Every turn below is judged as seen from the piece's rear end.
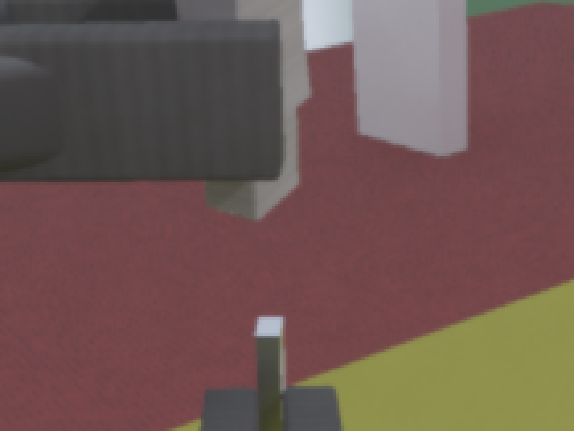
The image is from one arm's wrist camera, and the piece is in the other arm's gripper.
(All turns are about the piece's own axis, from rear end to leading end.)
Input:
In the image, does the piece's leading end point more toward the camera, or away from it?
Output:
Away
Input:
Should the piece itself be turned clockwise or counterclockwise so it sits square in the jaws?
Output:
Counterclockwise
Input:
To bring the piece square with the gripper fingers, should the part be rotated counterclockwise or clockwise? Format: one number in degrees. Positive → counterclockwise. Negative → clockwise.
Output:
28
